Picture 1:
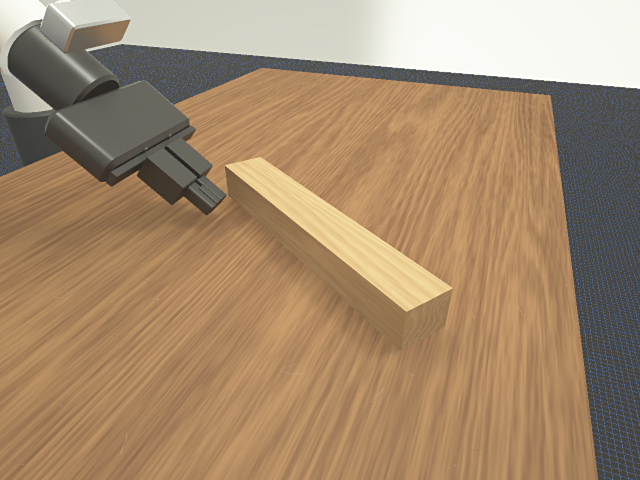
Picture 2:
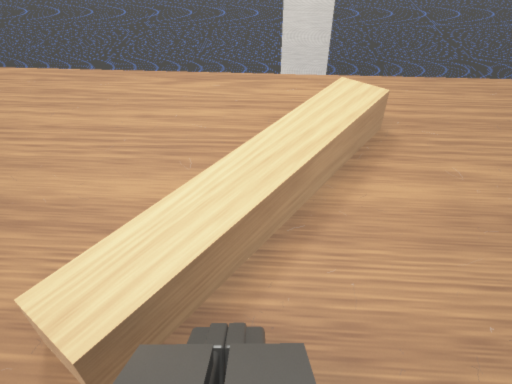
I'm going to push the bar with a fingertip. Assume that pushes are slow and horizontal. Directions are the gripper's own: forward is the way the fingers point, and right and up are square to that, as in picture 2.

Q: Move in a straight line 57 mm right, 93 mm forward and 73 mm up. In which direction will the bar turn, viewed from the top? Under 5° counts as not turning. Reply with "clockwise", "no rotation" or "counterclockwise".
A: no rotation

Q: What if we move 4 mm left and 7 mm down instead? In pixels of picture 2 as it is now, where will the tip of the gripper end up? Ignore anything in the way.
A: (219, 362)

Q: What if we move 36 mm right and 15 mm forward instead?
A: (318, 326)

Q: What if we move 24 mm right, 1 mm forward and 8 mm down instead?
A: (292, 360)

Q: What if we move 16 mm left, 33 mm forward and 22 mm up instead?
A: (198, 265)

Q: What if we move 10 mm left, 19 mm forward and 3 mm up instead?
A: (207, 316)

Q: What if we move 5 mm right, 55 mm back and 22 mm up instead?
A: (232, 351)

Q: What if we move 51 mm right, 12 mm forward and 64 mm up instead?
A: (355, 171)
